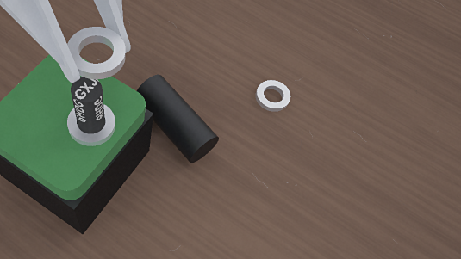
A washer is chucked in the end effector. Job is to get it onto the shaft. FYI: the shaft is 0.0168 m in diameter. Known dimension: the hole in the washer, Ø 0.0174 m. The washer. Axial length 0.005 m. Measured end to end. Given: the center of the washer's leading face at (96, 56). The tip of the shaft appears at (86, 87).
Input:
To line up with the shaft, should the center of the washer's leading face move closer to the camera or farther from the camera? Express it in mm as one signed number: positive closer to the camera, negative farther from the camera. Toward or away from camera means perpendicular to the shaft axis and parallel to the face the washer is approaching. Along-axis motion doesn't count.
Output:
6.1

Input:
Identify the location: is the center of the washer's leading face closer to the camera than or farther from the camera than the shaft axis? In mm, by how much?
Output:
farther, 6.1 mm
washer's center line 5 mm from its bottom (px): (96, 49)
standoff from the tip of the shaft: 16.5 mm
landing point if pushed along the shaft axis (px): (98, 76)
